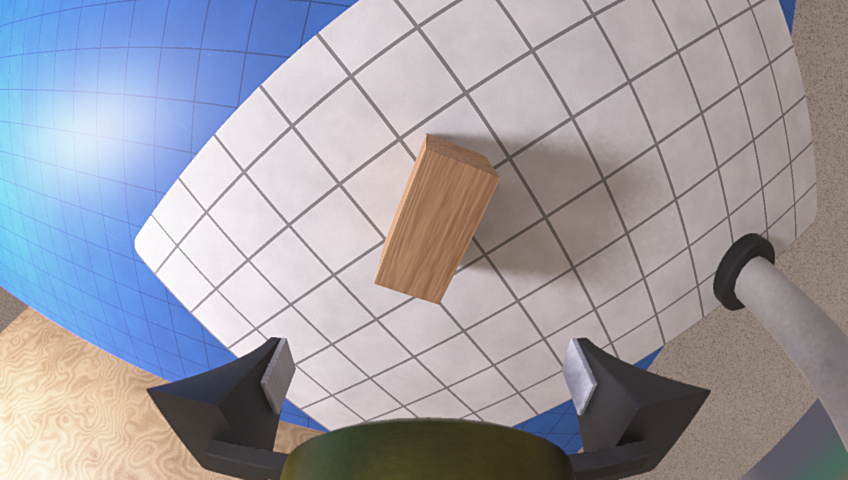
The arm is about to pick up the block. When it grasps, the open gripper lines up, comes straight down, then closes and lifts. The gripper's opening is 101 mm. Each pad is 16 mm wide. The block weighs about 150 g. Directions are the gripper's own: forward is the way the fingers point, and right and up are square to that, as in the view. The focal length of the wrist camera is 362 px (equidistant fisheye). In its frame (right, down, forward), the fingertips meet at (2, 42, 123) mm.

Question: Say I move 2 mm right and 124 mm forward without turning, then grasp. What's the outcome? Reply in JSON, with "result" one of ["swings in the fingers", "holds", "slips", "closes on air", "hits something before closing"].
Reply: {"result": "holds"}
